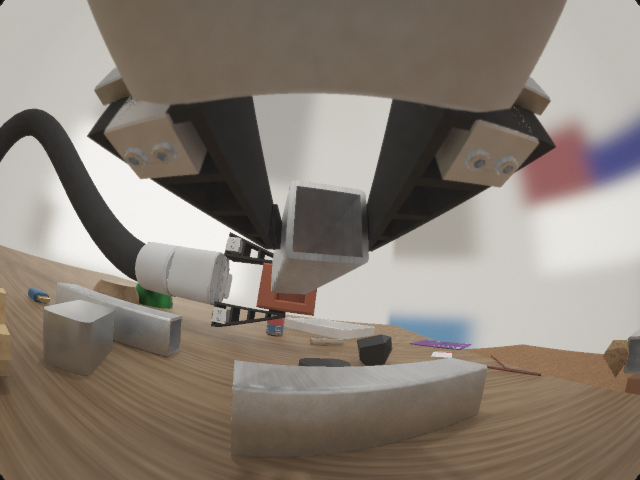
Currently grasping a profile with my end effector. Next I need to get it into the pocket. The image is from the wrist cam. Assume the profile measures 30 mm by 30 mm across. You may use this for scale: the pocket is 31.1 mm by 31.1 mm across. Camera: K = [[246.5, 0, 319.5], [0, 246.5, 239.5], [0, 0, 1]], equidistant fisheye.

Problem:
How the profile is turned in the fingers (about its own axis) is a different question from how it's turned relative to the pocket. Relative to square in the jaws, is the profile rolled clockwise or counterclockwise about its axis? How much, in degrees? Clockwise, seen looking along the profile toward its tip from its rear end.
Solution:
0°

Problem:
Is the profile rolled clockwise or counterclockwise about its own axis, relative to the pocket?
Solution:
Counterclockwise

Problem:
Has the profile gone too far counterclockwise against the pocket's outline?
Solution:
Yes

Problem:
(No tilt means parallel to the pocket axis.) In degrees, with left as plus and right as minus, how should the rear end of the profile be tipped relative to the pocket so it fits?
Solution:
+13°

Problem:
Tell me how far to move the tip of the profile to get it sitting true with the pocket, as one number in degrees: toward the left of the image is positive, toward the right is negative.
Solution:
-13°

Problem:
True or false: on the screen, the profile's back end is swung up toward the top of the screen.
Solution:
False

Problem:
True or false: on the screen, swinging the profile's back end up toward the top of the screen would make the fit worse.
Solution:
False

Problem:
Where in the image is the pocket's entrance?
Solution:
(291, 287)

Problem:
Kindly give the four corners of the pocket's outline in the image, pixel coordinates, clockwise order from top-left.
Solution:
(280, 271), (307, 275), (304, 303), (275, 299)

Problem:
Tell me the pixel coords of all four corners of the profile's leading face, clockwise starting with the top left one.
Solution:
(273, 256), (308, 259), (307, 294), (270, 292)

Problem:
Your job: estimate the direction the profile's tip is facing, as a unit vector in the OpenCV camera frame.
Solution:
[-0.23, 0.30, 0.93]

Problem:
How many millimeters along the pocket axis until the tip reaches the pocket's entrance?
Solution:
Can't tell exactly from nearly end-on: probably 59 to 86 mm. A side view would help.

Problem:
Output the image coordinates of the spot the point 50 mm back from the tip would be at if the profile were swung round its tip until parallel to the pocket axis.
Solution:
(280, 259)

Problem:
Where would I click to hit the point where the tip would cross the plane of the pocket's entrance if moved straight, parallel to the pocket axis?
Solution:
(296, 287)
